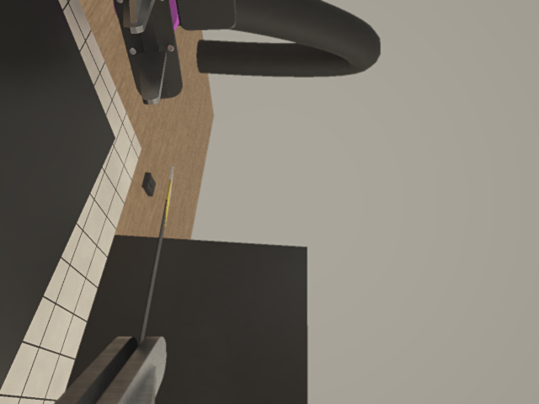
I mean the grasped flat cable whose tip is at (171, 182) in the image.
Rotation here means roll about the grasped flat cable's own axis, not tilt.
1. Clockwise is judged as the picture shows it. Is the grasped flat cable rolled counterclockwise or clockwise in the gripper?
clockwise
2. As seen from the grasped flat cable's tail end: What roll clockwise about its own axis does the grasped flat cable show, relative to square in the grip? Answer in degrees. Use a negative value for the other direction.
+16
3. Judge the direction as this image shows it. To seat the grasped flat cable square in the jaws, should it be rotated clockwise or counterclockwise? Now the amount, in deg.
counterclockwise, 16°
